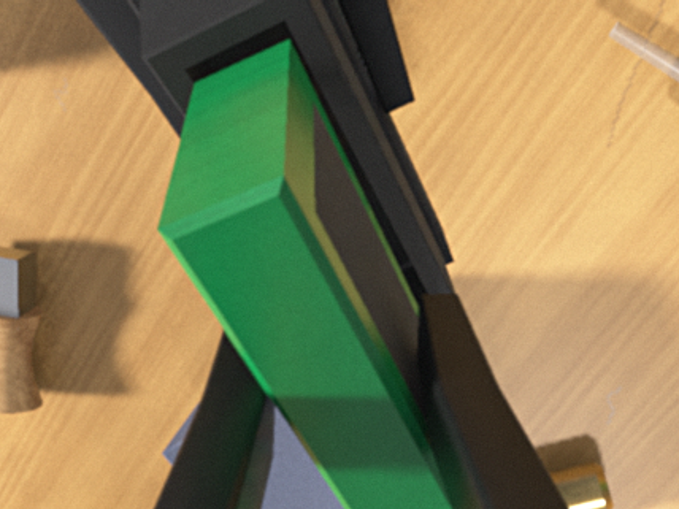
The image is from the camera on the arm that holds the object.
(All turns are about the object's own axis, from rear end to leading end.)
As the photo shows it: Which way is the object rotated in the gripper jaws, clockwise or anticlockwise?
Anticlockwise

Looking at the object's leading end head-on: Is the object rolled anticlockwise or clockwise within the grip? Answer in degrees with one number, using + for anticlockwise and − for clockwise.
-23

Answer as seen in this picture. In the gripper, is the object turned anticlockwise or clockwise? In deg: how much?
23° anticlockwise

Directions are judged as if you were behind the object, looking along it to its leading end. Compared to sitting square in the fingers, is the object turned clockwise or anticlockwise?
Anticlockwise
